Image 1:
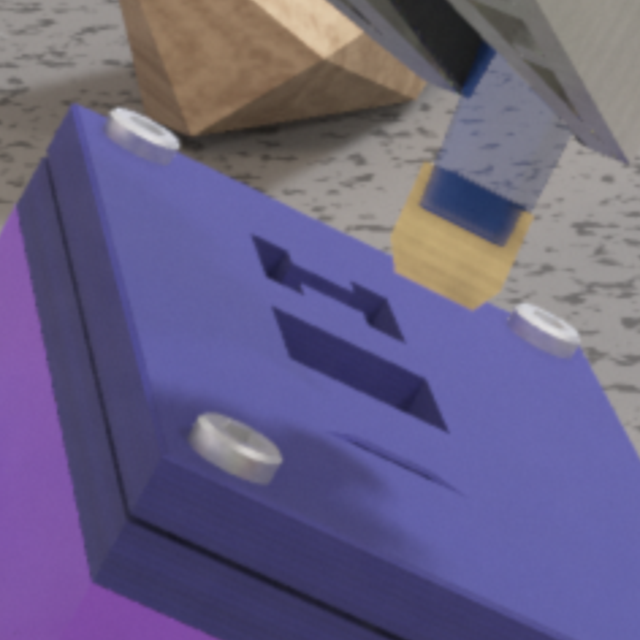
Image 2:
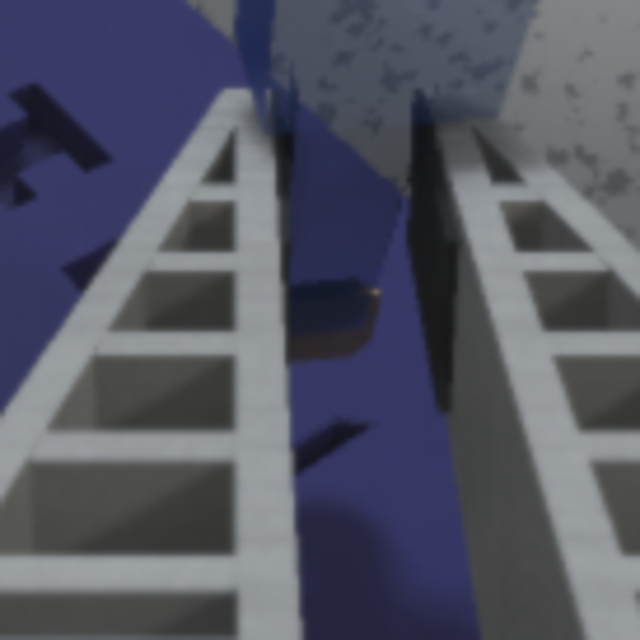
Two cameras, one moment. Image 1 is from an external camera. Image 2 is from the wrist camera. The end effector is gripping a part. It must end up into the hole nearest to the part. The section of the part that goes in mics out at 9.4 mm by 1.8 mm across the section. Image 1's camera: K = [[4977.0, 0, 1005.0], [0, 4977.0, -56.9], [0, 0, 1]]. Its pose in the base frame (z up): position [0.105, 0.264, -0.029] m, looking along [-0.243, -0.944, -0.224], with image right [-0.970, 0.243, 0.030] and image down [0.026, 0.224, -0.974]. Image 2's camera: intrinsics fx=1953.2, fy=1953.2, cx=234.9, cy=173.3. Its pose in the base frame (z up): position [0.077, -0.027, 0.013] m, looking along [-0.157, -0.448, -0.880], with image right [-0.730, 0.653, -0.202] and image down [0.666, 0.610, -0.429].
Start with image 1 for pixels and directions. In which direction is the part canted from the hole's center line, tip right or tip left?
Right
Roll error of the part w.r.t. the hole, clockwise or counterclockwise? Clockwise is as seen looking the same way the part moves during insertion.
Clockwise
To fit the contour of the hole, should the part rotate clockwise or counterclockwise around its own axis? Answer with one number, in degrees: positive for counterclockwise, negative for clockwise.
30
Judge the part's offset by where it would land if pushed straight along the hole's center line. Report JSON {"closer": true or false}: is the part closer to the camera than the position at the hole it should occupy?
{"closer": false}
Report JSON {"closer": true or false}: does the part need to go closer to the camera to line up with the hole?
{"closer": true}
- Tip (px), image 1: (436, 291)
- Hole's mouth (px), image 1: (395, 458)
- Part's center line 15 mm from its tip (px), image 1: (519, 107)
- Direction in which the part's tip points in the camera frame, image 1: [-0.42, 0.91, 0.07]
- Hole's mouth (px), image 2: (321, 443)
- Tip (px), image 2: (310, 354)
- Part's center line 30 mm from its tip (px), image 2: (359, 96)
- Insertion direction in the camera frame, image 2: [-0.17, 0.70, 0.70]
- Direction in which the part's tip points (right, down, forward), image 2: [-0.09, 0.69, 0.72]
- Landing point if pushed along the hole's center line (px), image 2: (282, 443)
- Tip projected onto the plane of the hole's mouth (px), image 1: (356, 434)
